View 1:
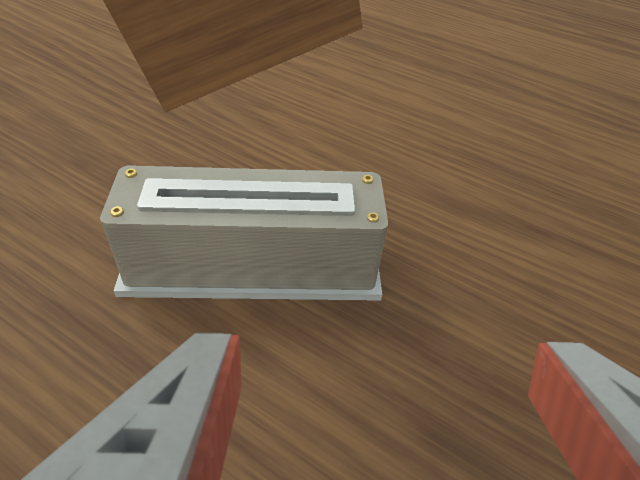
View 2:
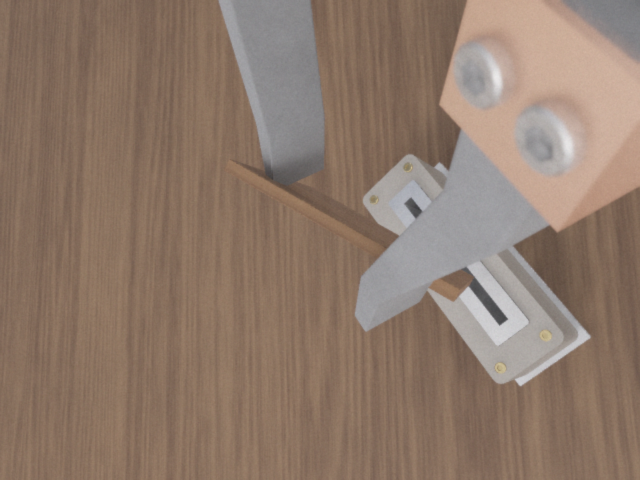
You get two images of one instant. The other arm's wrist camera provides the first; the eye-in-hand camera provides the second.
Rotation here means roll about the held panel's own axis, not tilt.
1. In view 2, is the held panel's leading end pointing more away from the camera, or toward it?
Away
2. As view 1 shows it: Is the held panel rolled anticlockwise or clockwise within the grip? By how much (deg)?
22.2° anticlockwise
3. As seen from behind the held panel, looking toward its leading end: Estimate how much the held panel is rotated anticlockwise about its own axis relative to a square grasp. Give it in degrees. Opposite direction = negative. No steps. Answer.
22.2
